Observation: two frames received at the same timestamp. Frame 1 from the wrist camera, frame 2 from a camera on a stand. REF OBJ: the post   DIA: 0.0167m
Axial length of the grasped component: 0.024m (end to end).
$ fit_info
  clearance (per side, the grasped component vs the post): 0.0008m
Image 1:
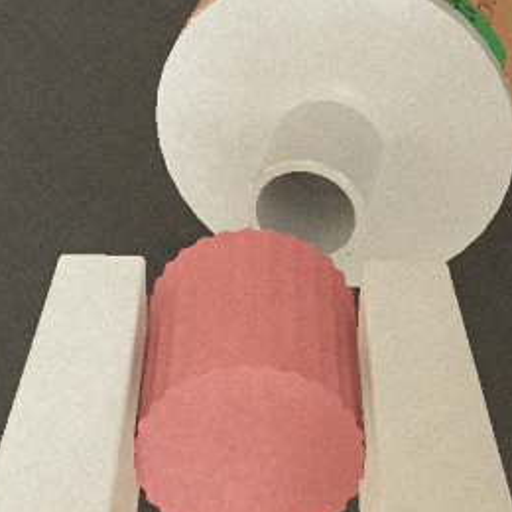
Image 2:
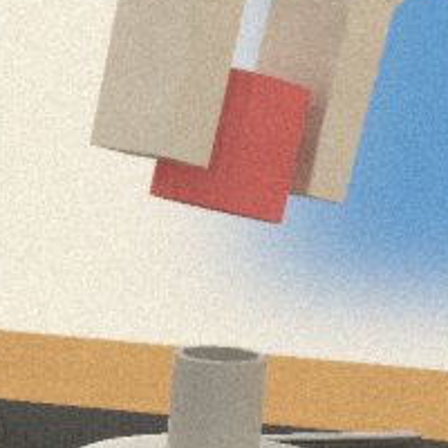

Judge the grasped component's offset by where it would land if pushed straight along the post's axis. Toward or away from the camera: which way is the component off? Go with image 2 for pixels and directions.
Away from the camera
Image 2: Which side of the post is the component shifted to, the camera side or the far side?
The far side, 0.7 mm.
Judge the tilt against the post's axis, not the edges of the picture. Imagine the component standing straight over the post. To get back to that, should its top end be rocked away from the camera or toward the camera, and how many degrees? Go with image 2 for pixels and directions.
Toward the camera, 8 degrees.
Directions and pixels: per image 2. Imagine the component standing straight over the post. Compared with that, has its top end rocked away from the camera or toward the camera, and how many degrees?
Away from the camera, 8 degrees.
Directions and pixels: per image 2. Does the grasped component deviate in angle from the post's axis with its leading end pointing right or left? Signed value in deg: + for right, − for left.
-9
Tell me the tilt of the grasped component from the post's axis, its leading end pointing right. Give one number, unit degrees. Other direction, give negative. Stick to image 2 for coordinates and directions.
-9
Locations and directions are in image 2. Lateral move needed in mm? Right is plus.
2.9 mm
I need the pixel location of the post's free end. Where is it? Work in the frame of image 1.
(305, 215)
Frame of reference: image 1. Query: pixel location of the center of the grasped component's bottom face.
(252, 313)
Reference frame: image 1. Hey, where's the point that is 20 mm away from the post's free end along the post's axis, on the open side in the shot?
(275, 303)
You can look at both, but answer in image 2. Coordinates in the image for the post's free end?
(220, 353)
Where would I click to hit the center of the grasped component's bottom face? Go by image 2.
(215, 209)
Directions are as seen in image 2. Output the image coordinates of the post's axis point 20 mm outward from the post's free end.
(228, 243)
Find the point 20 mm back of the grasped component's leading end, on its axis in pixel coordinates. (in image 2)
(240, 100)
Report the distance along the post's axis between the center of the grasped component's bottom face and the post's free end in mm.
25.7 mm
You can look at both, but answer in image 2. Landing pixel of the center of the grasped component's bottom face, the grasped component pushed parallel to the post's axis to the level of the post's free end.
(204, 352)
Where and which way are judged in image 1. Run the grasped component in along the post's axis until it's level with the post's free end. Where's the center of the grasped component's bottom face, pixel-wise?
(293, 197)
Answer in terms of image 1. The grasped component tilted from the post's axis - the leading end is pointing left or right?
left
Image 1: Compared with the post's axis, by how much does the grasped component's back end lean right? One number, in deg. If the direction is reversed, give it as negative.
11
